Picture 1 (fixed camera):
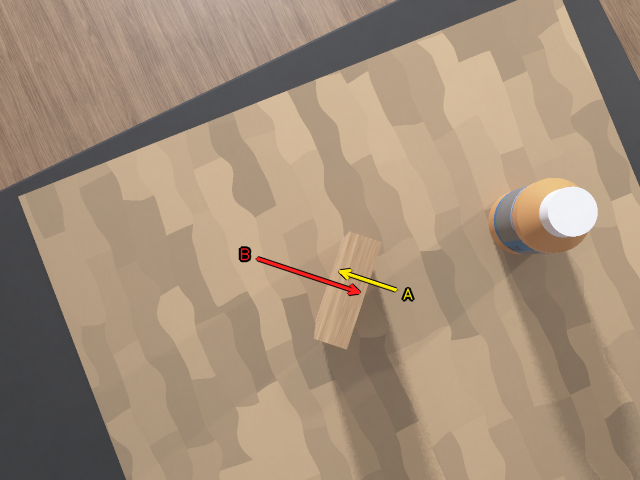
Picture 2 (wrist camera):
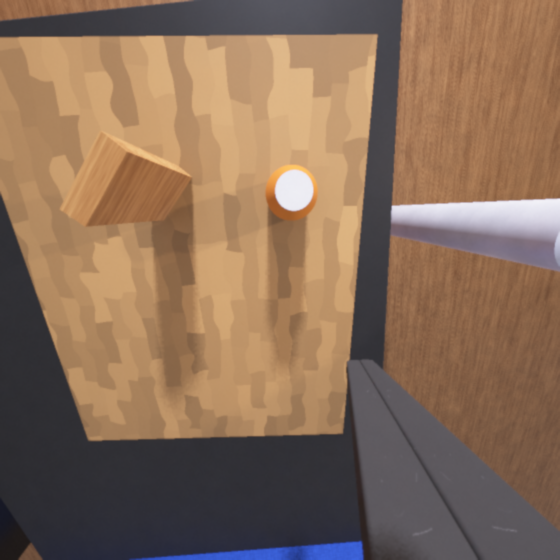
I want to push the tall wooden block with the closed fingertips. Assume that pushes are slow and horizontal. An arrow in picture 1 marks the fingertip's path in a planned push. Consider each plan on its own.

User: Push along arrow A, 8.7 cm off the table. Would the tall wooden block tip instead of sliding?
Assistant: Yes

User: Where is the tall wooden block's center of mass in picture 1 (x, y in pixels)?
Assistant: (344, 286)

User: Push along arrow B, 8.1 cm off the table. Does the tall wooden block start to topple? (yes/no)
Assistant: yes
